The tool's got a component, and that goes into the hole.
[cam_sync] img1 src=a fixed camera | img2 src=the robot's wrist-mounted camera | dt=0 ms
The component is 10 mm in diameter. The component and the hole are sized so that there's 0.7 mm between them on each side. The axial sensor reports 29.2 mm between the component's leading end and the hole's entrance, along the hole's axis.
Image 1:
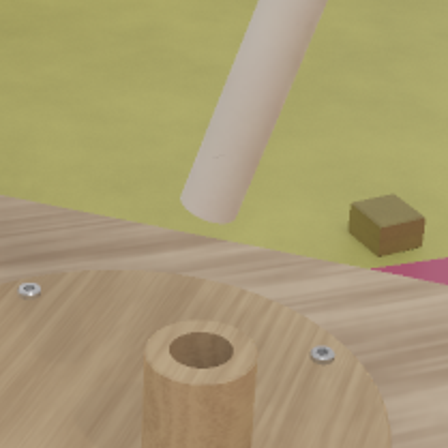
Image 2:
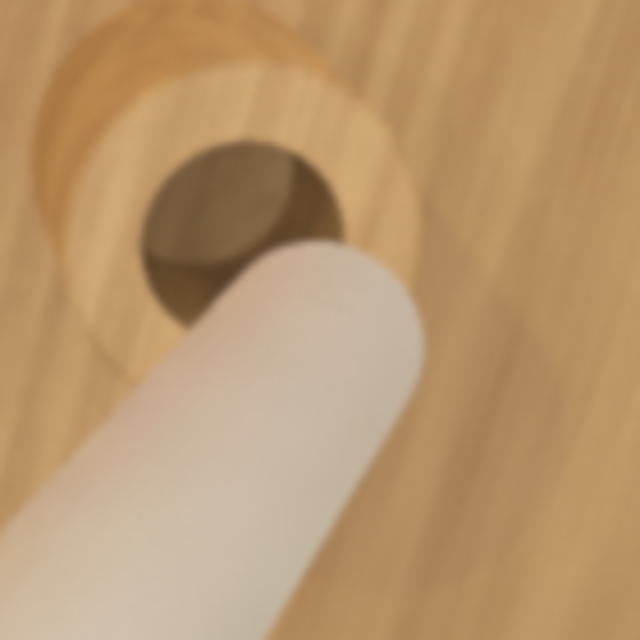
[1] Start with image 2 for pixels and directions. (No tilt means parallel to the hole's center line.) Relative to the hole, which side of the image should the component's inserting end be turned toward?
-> Left
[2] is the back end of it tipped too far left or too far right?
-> left
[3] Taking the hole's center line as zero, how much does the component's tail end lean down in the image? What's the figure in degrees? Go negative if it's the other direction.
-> 0
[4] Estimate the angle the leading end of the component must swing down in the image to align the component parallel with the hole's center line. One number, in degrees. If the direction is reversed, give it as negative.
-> 0
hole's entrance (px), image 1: (201, 349)
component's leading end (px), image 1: (208, 206)
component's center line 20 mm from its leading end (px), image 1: (250, 105)
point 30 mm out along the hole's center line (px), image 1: (209, 199)
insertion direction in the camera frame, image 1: [-0.07, 0.91, 0.40]
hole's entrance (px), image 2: (242, 243)
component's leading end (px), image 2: (317, 346)
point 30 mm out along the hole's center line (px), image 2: (318, 367)
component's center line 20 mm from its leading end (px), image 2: (242, 445)
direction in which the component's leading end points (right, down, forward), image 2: [0.30, -0.34, 0.89]
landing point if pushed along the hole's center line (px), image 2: (243, 228)
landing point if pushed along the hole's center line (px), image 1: (200, 352)
